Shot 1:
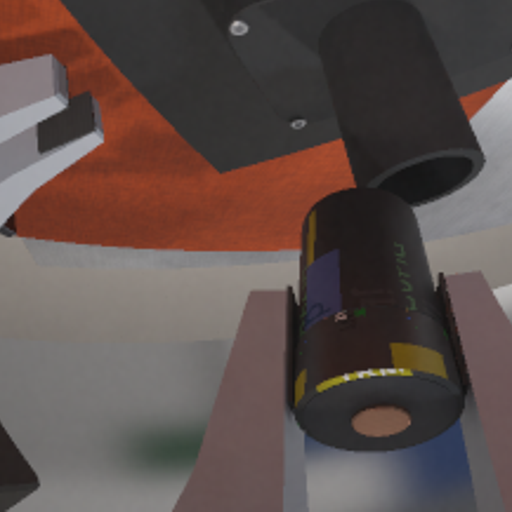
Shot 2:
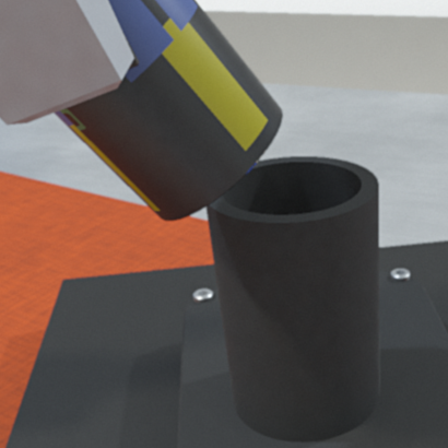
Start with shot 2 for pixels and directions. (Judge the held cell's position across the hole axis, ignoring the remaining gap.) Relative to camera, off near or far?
Near
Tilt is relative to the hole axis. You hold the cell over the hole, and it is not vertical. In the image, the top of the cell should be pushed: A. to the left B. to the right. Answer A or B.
B
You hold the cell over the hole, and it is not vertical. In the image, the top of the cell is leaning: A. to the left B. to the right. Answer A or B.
A
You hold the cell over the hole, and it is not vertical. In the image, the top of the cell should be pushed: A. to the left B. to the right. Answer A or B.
B
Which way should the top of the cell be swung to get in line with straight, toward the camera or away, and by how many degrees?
Away from the camera, 4°
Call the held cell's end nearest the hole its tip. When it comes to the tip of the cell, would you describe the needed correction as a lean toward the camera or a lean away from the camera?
Toward
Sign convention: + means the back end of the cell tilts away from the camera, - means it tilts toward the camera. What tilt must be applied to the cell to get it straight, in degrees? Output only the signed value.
+4
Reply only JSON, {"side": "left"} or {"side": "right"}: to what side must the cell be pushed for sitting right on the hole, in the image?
{"side": "right"}
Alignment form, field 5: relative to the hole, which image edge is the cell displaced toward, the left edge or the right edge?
Left edge
